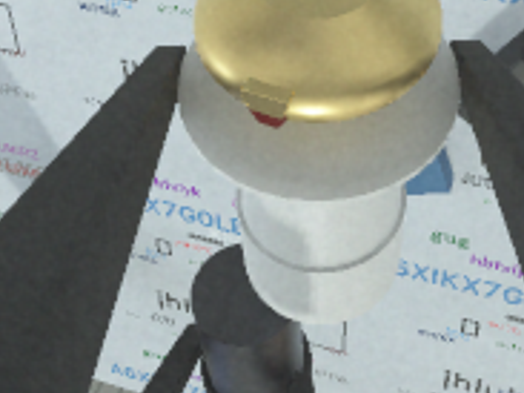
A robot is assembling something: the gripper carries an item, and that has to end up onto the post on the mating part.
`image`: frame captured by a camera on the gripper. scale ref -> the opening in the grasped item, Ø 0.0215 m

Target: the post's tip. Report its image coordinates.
(244, 292)

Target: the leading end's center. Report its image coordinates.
(322, 249)

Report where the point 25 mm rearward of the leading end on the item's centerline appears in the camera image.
(320, 176)

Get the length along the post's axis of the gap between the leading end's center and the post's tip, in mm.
1.9

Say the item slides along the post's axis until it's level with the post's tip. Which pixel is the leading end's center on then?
(322, 254)

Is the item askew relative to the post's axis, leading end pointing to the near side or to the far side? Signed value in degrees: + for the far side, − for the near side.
0

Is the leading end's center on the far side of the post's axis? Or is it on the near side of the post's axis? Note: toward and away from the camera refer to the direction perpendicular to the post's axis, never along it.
Far side

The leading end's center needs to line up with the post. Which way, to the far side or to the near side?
Near side
